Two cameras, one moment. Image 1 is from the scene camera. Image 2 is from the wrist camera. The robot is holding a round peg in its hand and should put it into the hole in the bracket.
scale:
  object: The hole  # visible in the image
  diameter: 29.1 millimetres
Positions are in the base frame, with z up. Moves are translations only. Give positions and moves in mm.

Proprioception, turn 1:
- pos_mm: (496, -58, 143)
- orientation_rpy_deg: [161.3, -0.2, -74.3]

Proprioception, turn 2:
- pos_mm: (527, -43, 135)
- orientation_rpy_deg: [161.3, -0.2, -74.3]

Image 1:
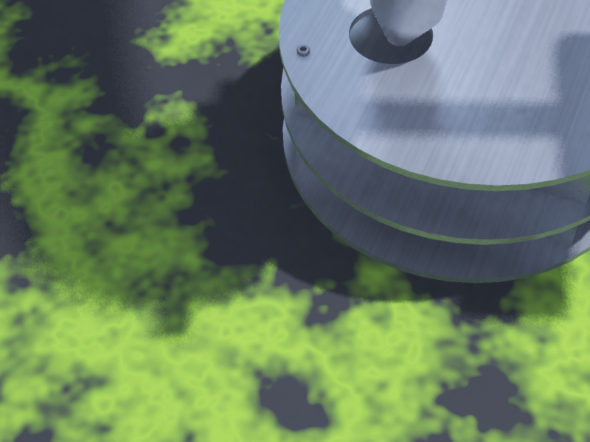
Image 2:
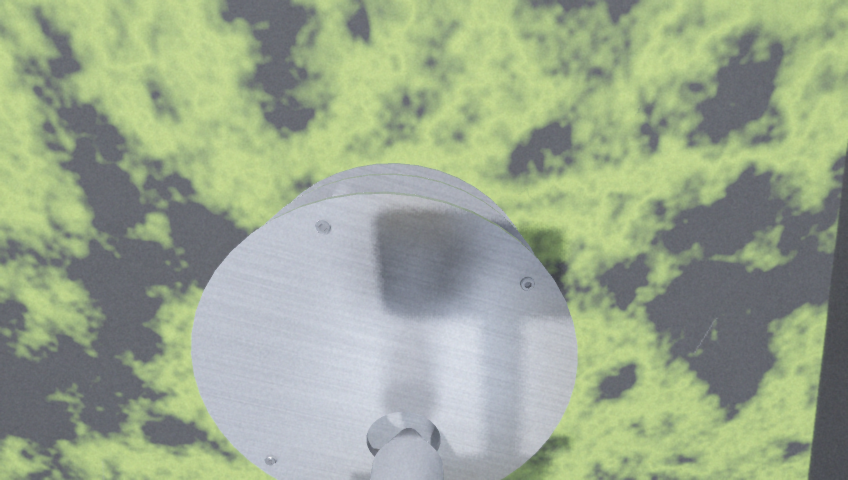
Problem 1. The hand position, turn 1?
(496, -58, 143)
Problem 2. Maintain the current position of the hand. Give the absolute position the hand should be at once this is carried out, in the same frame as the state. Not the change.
(527, -43, 135)
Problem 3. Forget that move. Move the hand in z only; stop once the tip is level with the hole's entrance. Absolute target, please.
(527, -43, 134)
